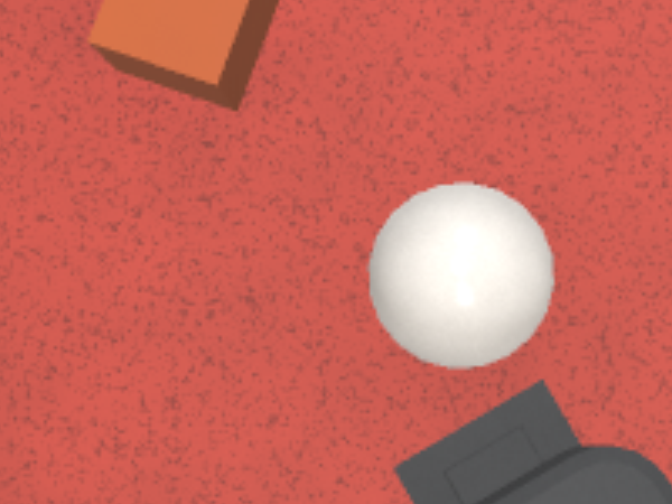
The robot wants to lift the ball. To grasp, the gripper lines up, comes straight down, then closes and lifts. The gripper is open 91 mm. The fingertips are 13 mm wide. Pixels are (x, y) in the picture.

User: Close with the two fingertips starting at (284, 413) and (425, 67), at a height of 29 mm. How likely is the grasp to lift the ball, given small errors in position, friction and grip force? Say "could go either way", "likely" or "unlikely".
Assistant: unlikely
